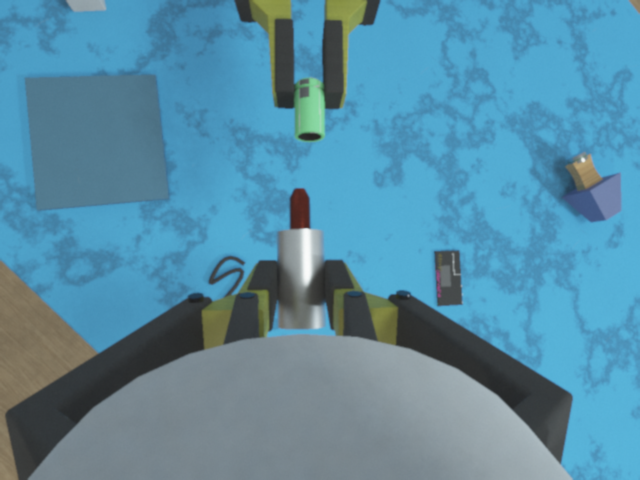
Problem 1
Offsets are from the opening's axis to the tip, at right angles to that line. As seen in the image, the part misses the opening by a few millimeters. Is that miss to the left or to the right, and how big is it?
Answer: To the left, 4.6 mm
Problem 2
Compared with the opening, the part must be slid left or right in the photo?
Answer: Right
